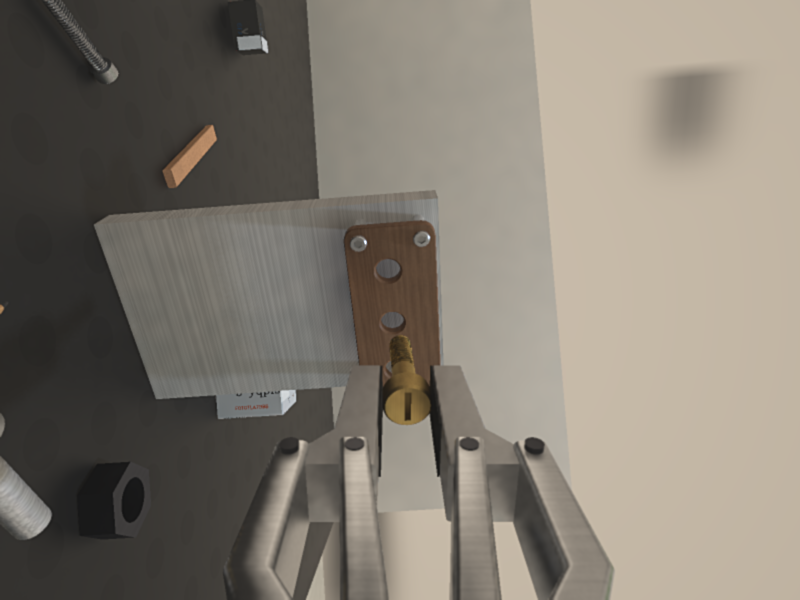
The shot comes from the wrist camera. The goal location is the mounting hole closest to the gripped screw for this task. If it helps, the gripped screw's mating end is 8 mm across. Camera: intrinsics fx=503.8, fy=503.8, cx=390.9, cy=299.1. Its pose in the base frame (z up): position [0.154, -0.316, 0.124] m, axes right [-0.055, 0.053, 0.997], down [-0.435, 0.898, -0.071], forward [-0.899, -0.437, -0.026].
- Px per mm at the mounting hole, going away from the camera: 2.2
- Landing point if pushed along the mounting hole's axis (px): (398, 318)
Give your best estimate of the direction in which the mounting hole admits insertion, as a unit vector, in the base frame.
[-0.60, -0.80, 0.00]
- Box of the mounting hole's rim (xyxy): [380, 312, 404, 333]
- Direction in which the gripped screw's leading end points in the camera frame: [-0.05, -0.43, 0.90]
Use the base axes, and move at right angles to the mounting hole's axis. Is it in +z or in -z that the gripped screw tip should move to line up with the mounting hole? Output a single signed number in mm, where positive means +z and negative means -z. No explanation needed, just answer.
-2.6
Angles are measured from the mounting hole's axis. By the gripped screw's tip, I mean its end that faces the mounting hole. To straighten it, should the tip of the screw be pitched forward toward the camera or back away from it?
The tip should be pitched forward toward the camera.
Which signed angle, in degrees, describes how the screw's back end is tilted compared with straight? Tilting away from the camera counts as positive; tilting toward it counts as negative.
-2°
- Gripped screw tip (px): (399, 343)
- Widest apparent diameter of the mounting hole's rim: 23 px
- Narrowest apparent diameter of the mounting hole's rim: 20 px
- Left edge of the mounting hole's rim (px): (380, 323)
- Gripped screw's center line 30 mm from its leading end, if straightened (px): (402, 394)
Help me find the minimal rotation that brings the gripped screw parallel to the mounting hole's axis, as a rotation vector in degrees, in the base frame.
[-2, 1, 1]
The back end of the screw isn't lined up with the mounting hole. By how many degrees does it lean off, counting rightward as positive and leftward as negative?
+2°
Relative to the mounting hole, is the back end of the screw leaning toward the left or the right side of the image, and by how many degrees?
Toward the right side, 2 degrees
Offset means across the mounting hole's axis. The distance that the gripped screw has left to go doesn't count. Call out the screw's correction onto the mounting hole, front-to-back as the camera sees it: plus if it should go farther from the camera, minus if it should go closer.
+2.1 mm
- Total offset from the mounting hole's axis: 3.3 mm
